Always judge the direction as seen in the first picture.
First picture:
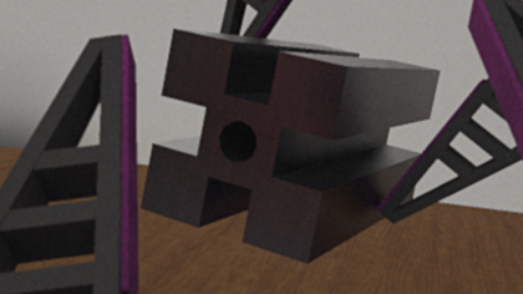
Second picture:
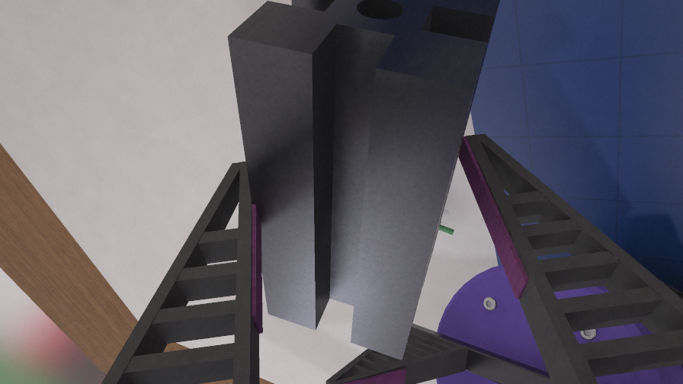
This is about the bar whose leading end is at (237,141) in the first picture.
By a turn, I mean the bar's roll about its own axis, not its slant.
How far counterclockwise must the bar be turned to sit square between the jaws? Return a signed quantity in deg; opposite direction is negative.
-27
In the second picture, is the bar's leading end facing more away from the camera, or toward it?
away
